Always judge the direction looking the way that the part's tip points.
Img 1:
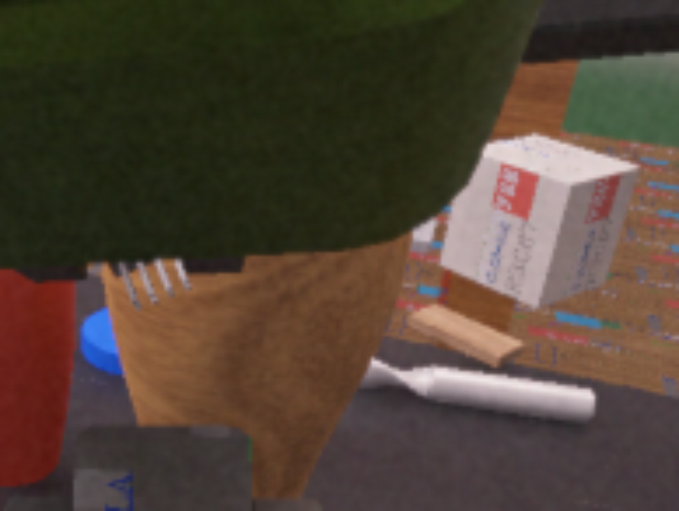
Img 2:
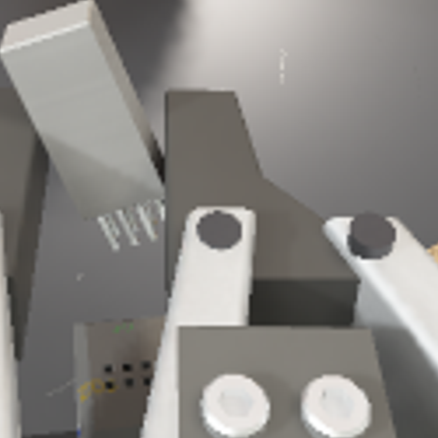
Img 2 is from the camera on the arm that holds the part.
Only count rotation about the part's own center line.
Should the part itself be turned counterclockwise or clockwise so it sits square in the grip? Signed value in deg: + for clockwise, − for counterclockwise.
-1
